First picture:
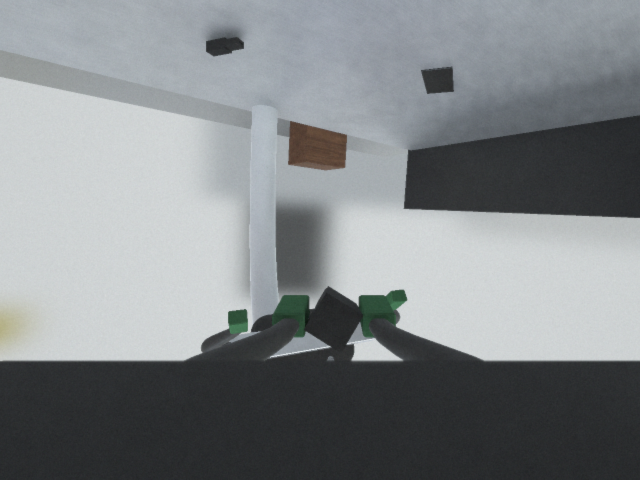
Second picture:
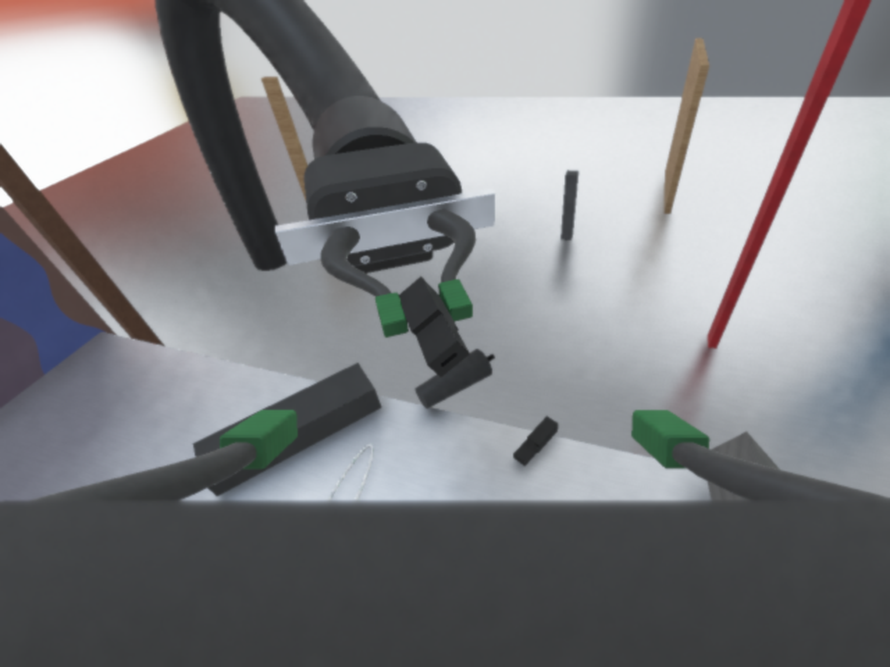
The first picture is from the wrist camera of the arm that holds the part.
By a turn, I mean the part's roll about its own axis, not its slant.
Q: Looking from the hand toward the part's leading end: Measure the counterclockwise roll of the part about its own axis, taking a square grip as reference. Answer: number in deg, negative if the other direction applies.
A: -31
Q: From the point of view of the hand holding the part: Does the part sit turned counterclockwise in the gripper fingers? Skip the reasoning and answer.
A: no
